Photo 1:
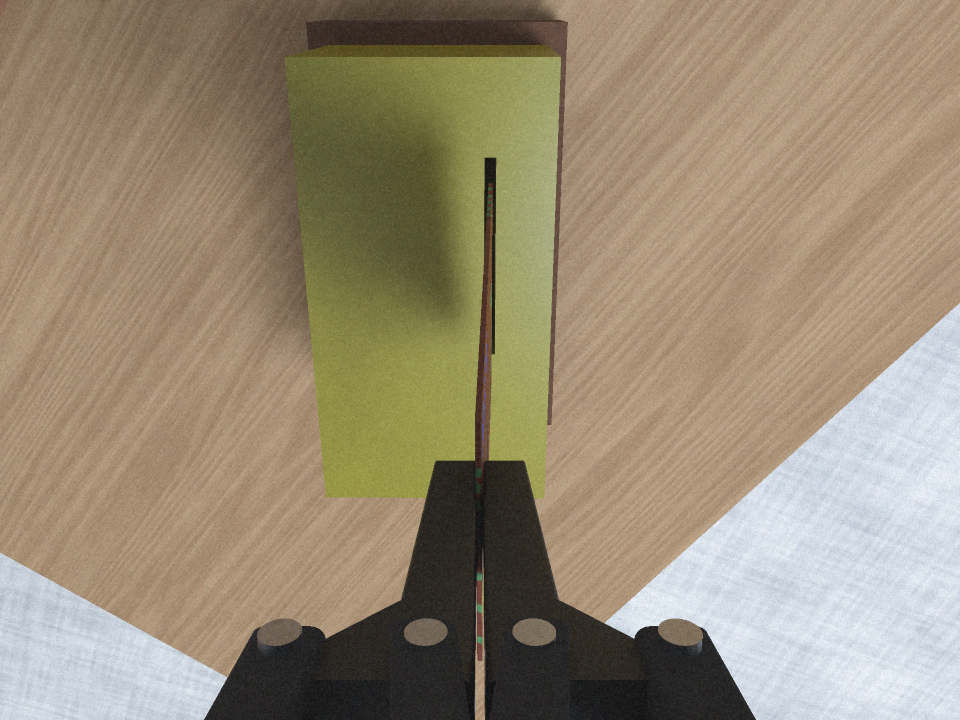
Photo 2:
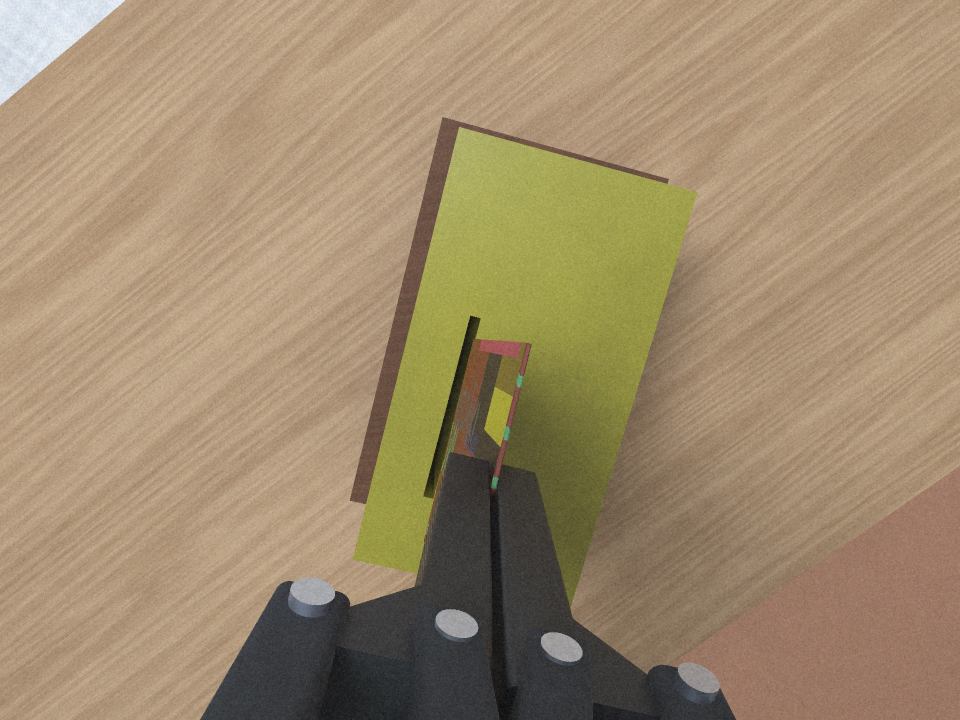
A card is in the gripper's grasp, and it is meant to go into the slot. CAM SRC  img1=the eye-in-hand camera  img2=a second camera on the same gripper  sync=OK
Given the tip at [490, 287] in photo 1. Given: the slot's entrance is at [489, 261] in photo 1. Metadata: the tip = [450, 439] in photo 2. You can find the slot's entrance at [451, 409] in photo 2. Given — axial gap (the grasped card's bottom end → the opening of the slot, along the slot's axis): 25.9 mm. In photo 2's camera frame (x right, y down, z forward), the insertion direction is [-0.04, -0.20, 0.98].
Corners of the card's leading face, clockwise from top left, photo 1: [488, 188], [492, 188], [491, 372], [488, 372]
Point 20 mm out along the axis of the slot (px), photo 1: [489, 284]
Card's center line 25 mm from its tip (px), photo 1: [487, 343]
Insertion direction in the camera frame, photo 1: [0.01, -0.41, 0.91]
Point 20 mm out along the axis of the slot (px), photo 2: [451, 428]
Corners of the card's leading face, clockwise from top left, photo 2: [472, 343], [475, 344], [428, 535], [425, 534]
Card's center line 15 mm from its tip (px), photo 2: [454, 447]
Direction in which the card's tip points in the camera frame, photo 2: [-0.10, -0.03, 0.99]
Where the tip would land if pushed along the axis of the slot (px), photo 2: [449, 413]
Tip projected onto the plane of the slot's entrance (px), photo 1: [490, 256]
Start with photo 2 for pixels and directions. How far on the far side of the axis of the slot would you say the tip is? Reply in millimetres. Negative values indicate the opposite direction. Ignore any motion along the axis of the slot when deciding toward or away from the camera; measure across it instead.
1.2
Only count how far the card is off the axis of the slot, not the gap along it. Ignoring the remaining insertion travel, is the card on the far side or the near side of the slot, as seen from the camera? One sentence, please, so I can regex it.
It is on the far side.
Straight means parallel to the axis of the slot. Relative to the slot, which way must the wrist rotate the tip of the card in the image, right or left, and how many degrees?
Right, 4 degrees
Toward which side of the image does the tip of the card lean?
Left
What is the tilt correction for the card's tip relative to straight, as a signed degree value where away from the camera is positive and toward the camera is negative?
-10°
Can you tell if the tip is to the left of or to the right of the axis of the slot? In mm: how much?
0.4 mm left
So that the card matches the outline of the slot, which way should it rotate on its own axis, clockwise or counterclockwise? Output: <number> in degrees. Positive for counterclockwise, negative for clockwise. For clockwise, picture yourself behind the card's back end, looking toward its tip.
0
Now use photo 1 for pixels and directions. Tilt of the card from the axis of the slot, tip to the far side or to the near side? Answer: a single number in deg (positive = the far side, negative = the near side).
-10
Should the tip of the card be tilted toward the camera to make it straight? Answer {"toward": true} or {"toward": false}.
{"toward": false}
